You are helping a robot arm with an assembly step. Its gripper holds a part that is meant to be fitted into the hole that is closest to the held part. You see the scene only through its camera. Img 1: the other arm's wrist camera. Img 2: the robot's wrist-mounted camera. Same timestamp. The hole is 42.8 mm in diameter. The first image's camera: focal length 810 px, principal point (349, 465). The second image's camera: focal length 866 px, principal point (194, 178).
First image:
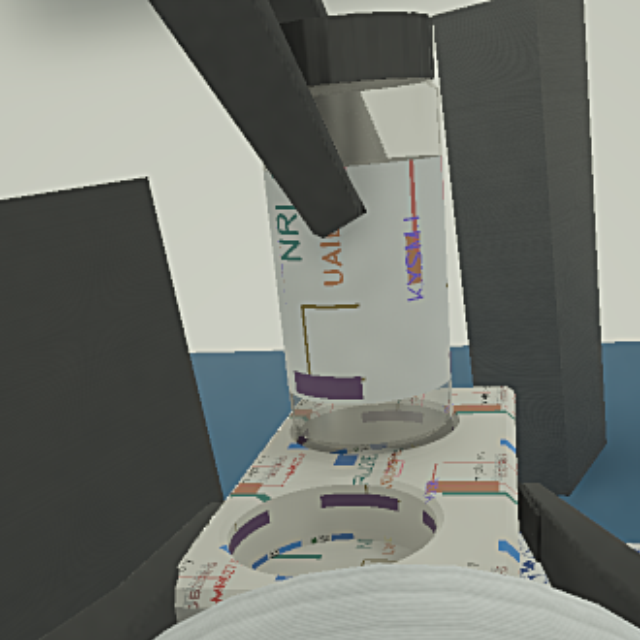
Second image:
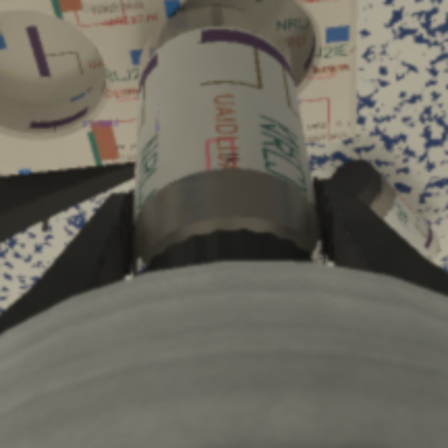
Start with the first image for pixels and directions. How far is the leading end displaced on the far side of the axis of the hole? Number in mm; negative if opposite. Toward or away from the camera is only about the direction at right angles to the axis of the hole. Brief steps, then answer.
The first image: leading end at (373, 422), hole at (374, 423)
The second image: leading end at (214, 65), hole at (239, 54)
Let g be the gap along the axis, d the offset away from the first image's camera, and s the offset to the right in the first image
s ≈ -0.3 mm
In the first image it looks 0.2 mm out along the axis: 0.95 g + 0.33 d = 0.2
In the second image it looks -6.9 mm across the axis (right is positive): 0.98 d + 0.17 s = -6.9
Solving: g = 2.6 mm, d = -7.0 mm
Answer: -7.0

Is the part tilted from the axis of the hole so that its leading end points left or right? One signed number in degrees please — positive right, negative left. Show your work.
Leading end at (373, 422)
50 mm back along its center line: (357, 223)
If it were straight, that would be at (357, 223)
The difference has a component of 0.1 px right
At about 4.23 px/mm, that's 0.1 / 4.23 = 0.0 mm
Its back end leans asin(0.0 / 50) = 0° that way
Answer: 0

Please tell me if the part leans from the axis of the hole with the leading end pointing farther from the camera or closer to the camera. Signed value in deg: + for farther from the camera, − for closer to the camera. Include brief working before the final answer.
If it were straight, the part would be seen about 71° from end-on
It's seen about 71° from end-on
Its back end leans 71 - 71 = 0°
Answer: 0
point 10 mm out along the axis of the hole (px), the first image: (371, 387)
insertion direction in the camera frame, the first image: [0.09, 0.92, 0.37]
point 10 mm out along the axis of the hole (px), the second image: (241, 76)
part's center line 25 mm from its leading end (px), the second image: (218, 124)
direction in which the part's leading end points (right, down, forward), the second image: [-0.03, -0.69, 0.72]
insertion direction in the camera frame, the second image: [-0.02, -0.69, 0.72]
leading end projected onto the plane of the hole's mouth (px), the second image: (214, 60)
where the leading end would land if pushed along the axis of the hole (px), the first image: (373, 432)

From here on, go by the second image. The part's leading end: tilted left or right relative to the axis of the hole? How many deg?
0°
